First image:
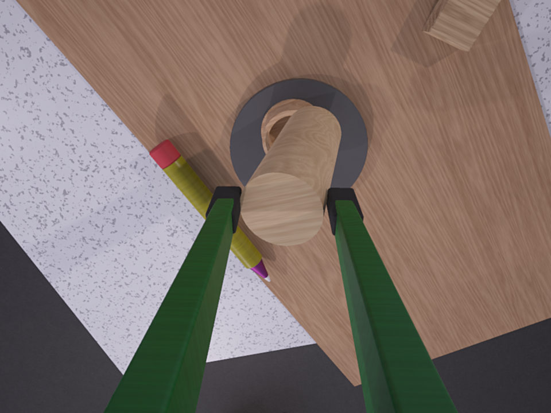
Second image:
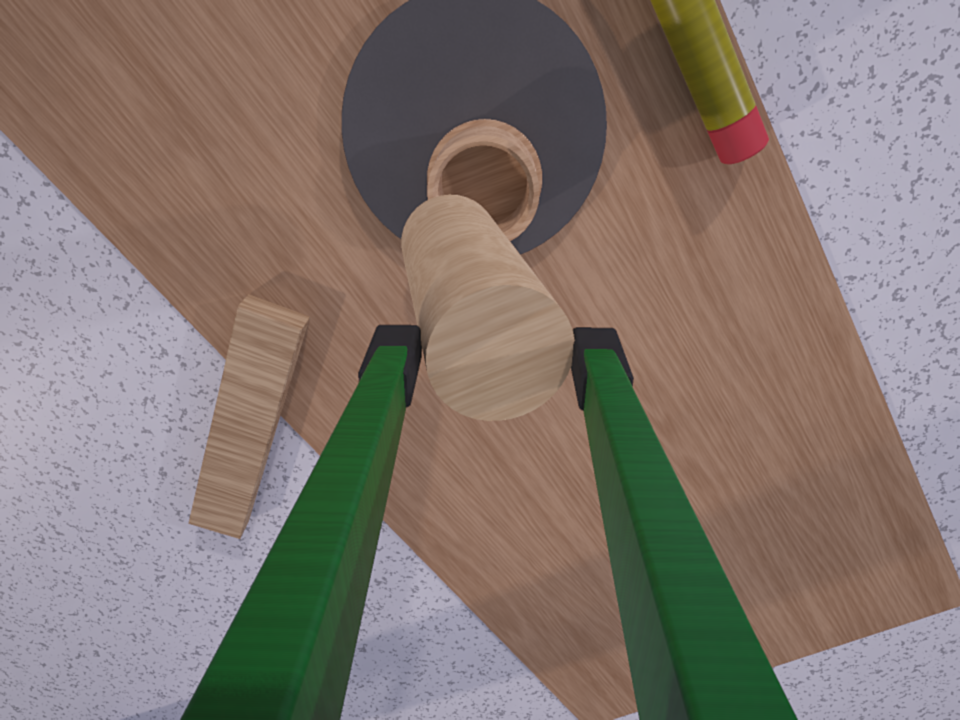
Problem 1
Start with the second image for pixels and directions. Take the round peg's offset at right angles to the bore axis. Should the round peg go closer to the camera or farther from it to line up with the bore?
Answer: Closer
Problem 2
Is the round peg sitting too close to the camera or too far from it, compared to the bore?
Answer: Too far
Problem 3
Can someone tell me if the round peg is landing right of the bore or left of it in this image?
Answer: It's landing left of it.
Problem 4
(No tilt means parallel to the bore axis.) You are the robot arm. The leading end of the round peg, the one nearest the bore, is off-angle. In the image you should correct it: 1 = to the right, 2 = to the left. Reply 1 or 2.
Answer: 1
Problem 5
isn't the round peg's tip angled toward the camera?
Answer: no
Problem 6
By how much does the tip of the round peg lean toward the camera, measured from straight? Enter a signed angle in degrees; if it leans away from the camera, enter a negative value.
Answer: -4°
